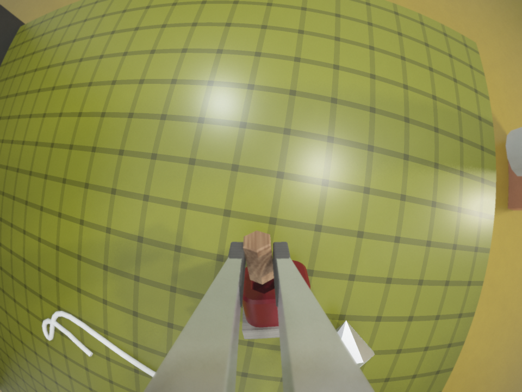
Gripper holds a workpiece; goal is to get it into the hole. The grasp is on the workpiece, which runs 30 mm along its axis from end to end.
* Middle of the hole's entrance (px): (263, 282)
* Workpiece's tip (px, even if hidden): (262, 274)
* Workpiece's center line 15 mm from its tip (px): (259, 258)
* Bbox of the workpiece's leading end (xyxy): [251, 265, 272, 283]
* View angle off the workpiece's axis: 38.1°
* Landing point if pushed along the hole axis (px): (263, 287)
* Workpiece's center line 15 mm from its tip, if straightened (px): (259, 255)
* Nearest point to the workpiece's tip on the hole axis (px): (262, 269)
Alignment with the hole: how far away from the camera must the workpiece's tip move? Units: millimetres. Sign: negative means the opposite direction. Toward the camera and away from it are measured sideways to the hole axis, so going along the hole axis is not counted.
4
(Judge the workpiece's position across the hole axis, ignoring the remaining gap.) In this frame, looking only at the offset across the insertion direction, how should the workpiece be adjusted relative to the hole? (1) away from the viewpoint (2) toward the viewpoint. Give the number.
1
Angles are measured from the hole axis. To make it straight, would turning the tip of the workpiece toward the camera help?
Yes
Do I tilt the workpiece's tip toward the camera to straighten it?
Yes.
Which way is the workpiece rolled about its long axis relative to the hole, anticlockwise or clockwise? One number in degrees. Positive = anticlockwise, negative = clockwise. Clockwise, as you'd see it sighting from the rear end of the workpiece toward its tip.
-0.1
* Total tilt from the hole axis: 7.4°
